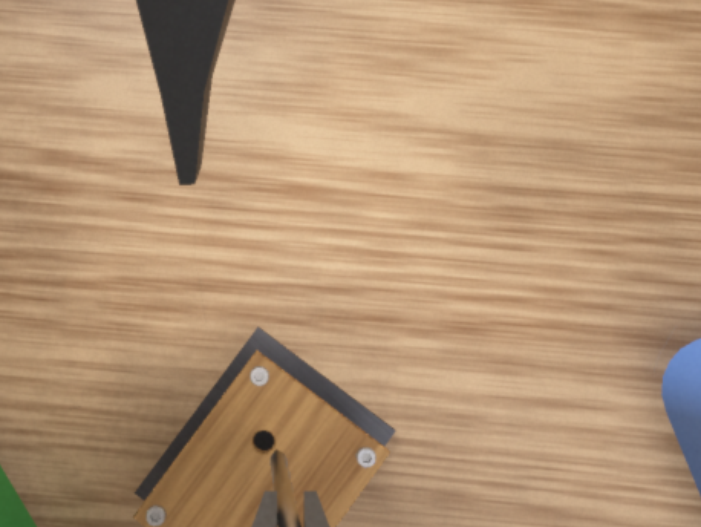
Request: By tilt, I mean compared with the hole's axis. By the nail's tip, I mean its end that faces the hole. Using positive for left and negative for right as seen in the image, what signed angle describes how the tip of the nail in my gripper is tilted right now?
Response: 5.7°
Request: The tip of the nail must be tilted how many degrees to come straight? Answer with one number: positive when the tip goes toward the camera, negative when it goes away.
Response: -4.0°
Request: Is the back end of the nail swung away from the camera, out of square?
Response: Yes
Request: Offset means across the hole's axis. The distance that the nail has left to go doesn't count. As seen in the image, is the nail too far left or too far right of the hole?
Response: Too far right
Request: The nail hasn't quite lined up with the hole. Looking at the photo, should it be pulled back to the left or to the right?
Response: It should be pulled back to the left.
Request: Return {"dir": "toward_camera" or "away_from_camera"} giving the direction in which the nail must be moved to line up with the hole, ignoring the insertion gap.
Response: {"dir": "toward_camera"}
